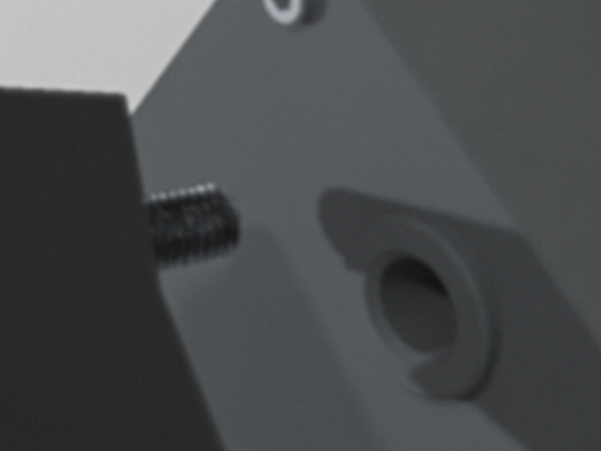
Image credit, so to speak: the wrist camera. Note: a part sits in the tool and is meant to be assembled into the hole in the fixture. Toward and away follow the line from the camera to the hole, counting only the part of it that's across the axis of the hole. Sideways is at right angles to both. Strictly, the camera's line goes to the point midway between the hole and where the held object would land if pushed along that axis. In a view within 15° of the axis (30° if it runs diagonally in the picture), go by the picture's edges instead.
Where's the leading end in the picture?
(219, 220)

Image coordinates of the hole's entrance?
(409, 308)

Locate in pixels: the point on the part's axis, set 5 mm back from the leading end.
(168, 230)

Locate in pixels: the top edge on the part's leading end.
(208, 185)

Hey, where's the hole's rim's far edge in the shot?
(377, 319)

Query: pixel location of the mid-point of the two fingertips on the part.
(3, 228)

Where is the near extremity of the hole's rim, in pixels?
(442, 298)

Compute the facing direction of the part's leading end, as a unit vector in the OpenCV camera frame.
[0.86, -0.10, 0.50]

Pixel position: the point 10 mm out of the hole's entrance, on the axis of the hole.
(309, 350)

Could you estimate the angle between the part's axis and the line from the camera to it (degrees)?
52 degrees

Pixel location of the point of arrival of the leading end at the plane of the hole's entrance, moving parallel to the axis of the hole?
(264, 204)

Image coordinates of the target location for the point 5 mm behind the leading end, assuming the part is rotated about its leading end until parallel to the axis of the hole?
(170, 238)

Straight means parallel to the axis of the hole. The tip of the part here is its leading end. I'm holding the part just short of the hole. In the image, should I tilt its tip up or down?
Up

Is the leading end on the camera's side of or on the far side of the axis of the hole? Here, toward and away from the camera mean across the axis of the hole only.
far side

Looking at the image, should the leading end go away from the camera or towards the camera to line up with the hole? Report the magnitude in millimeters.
towards, 11.1 mm

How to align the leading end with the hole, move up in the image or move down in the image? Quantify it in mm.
down, 11.2 mm

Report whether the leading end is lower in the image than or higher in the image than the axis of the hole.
higher
